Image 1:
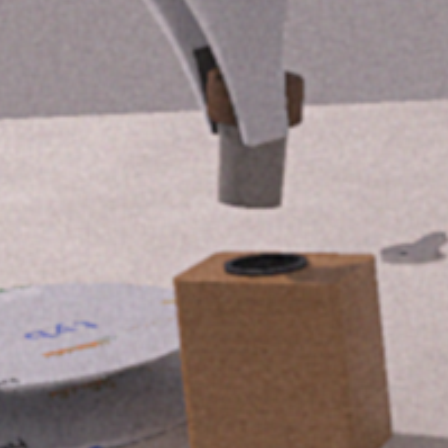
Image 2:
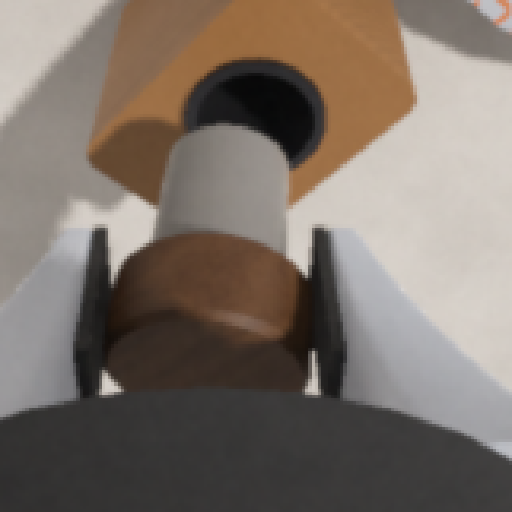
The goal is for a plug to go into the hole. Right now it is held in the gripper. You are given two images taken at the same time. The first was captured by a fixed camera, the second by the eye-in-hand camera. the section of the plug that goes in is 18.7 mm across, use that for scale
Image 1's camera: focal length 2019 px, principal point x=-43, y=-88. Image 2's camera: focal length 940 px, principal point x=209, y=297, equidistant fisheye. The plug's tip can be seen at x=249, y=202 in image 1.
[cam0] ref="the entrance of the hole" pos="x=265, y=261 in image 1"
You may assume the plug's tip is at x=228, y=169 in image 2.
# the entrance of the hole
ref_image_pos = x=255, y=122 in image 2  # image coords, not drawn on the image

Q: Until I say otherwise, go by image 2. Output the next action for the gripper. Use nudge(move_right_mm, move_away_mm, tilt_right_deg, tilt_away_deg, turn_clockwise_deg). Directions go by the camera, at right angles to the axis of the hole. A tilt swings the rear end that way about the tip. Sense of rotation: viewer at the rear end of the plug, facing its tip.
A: nudge(4.0, 3.9, 3, -8, 0)
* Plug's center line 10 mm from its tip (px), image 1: x=251, y=166
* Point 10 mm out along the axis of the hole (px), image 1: x=261, y=225
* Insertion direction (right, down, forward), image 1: [0.11, 0.99, 0.04]
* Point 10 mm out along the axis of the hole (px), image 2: x=255, y=159
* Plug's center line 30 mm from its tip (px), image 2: x=208, y=339
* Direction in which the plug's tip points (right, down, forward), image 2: [0.09, -0.80, 0.59]
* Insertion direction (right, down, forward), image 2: [0.04, -0.71, 0.70]
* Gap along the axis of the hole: 17.8 mm
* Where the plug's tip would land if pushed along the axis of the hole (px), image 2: x=231, y=102
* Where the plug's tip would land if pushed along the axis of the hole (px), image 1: x=256, y=266
